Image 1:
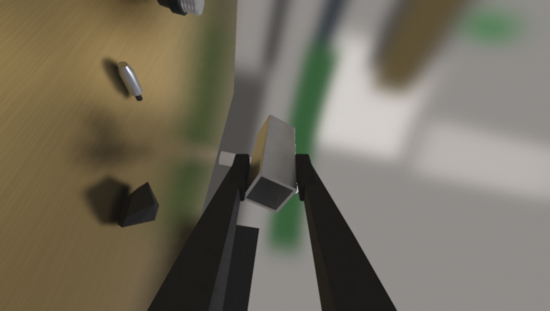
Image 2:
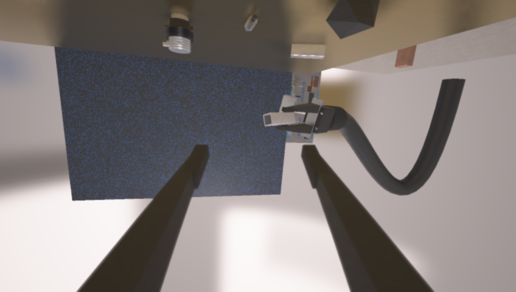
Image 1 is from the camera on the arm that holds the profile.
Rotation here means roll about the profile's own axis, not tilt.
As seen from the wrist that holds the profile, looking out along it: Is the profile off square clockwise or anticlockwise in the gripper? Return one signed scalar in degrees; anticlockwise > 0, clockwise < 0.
-29

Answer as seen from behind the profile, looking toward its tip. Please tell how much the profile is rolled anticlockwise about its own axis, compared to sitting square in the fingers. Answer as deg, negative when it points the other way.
-29

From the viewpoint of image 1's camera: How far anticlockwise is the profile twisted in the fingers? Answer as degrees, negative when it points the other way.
-29

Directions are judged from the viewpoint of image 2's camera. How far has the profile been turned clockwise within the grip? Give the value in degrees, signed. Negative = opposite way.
-29
